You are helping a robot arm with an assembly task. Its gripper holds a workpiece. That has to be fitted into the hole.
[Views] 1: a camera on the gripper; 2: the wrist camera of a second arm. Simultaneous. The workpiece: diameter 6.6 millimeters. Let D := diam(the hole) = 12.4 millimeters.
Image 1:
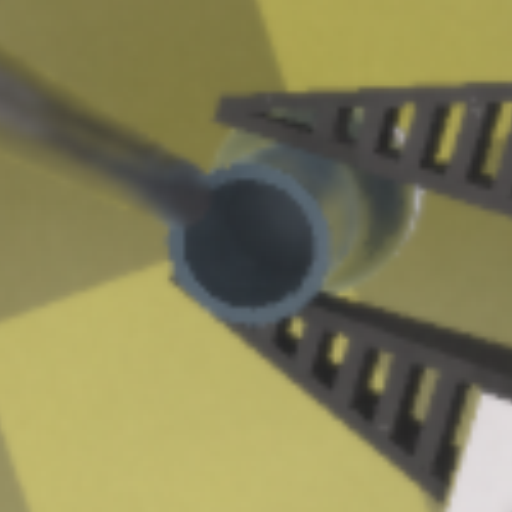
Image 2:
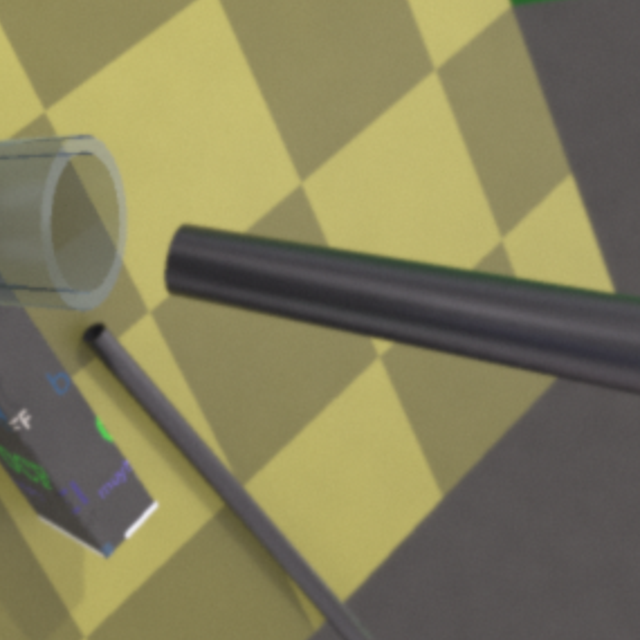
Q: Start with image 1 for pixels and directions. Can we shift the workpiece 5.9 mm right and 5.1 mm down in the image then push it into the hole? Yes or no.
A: No. Tilt the workpiece's tail end 10° down in the image, pivoting on its tip. Then make that move, and push it straight in.
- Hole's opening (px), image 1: (248, 244)
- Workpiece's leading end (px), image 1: (177, 193)
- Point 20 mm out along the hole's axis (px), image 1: (217, 268)
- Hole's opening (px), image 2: (87, 222)
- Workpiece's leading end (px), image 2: (178, 259)
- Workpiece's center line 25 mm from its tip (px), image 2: (521, 323)
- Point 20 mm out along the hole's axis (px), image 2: (338, 222)
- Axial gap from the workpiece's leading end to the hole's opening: 5.2 mm
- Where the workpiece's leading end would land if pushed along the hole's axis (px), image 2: (123, 257)
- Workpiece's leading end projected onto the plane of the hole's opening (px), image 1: (185, 189)
